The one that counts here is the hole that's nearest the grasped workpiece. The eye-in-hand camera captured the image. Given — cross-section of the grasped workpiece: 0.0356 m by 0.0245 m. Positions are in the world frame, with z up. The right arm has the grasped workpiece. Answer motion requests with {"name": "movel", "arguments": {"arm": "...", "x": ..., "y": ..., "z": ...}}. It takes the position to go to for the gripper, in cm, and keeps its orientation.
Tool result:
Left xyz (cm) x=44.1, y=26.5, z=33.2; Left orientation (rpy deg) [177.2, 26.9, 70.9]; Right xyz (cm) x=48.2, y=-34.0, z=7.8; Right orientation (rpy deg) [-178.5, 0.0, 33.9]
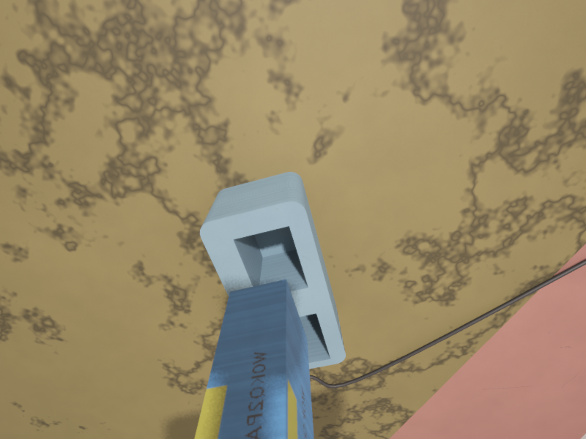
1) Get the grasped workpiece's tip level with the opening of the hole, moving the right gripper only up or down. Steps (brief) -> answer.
Now at x=48.2, y=-34.0, z=7.8
Move by x=0.0, y=0.0, z=-3.7
x: 48.2 + 0.0 = 48.2
y: -34.0 + 0.0 = -34.0
z: 7.8 - 3.7 = 4.1
Answer: {"name": "movel", "arguments": {"arm": "right", "x": 48.2, "y": -34.0, "z": 4.1}}
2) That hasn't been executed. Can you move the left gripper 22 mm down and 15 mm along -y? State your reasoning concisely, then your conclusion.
Now at x=44.1, y=26.5, z=33.2
Move by x=0.0, y=-1.5, z=-2.2
x: 44.1 + 0.0 = 44.1
y: 26.5 - 1.5 = 25.0
z: 33.2 - 2.2 = 31.0
Answer: {"name": "movel", "arguments": {"arm": "left", "x": 44.1, "y": 25.0, "z": 31.0}}
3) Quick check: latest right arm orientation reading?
[-178.5, 0.0, 33.9]
